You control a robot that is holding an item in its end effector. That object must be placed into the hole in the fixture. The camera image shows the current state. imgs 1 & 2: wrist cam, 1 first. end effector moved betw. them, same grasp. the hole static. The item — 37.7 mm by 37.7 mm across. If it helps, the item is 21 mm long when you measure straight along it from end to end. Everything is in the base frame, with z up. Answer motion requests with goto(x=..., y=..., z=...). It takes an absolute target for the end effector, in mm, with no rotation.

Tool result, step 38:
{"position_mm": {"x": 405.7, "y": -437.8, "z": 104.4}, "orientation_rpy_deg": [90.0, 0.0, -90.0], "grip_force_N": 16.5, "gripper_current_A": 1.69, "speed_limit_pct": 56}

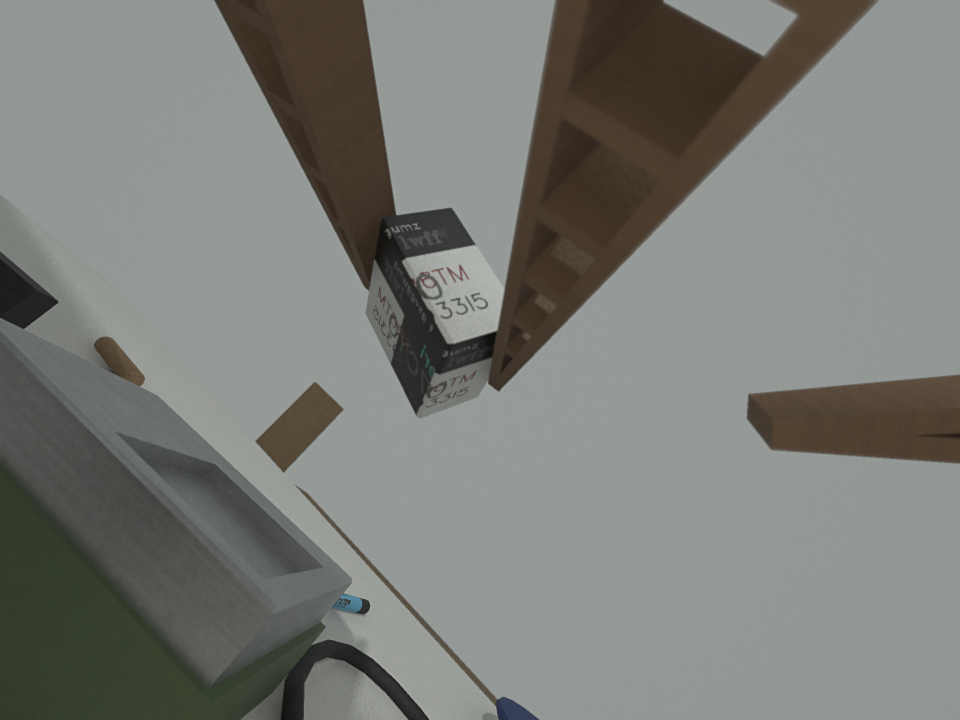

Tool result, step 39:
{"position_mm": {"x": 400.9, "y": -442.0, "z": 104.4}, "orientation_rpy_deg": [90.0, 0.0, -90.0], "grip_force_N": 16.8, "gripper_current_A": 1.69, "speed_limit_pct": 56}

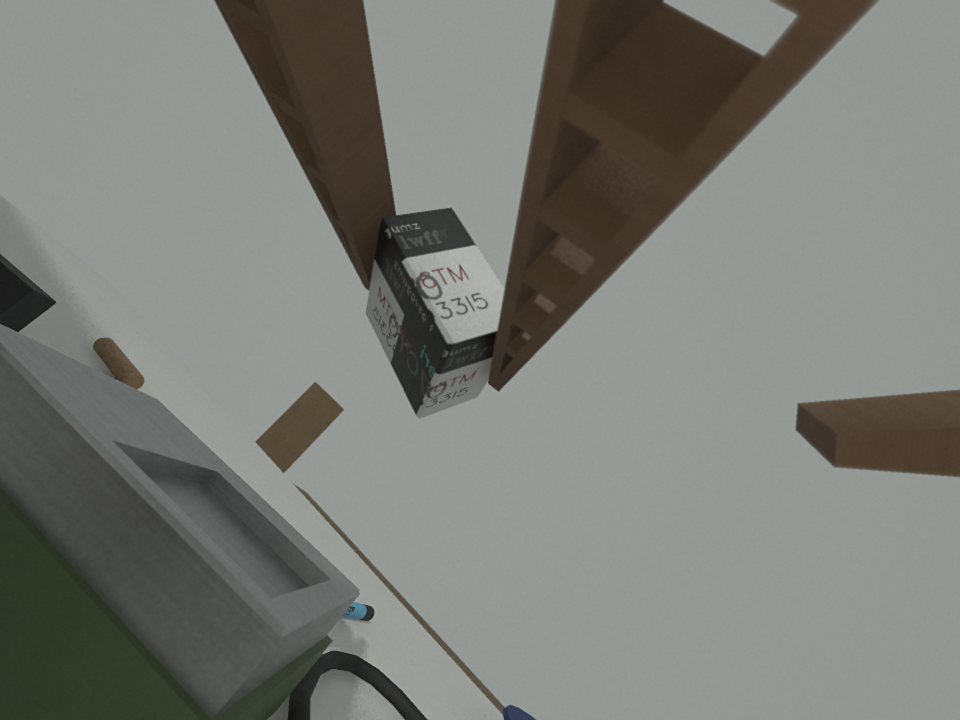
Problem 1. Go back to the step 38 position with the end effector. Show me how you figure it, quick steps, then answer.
Now at {"x": 400.9, "y": -442.0, "z": 104.4}
Move by {"x": 4.8, "y": 4.2, "z": 0.0}
x: 400.9 + 4.8 = 405.7
y: -442.0 + 4.2 = -437.8
z: 104.4 + 0.0 = 104.4
=> goto(x=405.7, y=-437.8, z=104.4)

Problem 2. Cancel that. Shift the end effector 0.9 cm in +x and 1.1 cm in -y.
goto(x=409.9, y=-453.0, z=104.4)
